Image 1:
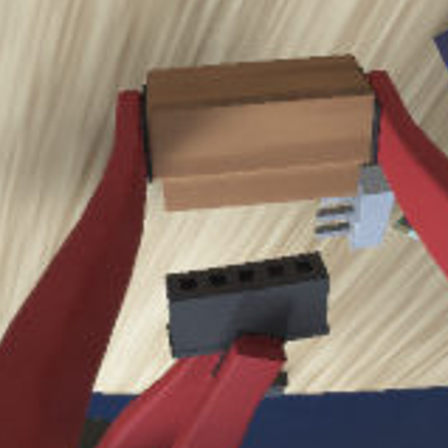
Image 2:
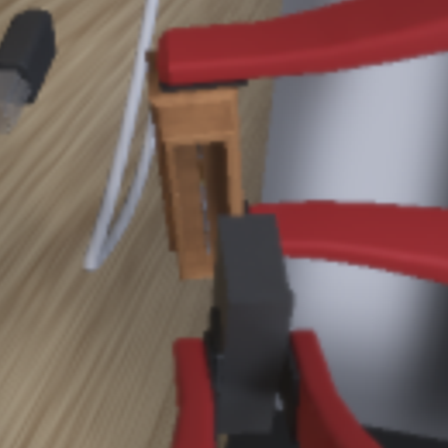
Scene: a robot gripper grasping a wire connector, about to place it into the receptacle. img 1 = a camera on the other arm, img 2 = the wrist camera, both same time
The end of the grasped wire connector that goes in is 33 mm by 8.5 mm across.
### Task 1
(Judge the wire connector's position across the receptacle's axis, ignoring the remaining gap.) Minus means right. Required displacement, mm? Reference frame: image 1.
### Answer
-3 mm

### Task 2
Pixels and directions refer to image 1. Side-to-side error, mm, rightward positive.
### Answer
-3 mm

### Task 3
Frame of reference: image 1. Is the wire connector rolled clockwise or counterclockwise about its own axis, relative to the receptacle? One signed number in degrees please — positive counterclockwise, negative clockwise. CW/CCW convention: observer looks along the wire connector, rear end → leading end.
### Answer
-6

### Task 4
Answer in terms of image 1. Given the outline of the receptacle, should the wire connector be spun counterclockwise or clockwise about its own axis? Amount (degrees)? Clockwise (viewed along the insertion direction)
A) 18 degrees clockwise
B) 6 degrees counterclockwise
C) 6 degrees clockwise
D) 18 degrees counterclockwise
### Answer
B

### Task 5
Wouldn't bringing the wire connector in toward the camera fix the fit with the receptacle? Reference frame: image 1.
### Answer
No

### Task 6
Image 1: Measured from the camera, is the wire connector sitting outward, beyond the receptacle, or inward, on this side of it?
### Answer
Inward
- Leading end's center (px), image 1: (246, 275)
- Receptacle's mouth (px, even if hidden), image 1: (258, 187)
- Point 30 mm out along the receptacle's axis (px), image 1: (260, 298)
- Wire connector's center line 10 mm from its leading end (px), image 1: (247, 309)
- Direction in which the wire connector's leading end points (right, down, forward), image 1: [-0.09, -0.86, -0.50]
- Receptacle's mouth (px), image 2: (205, 213)
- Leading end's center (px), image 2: (239, 284)
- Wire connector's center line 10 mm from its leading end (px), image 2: (246, 335)
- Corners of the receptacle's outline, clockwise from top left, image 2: (172, 146), (226, 140), (233, 271), (187, 275)
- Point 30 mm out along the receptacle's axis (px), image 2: (223, 352)
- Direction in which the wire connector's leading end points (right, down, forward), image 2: [-0.05, -0.83, 0.56]
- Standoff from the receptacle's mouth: 19 mm
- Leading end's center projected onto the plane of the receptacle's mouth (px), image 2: (226, 198)
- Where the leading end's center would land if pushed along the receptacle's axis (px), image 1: (244, 200)
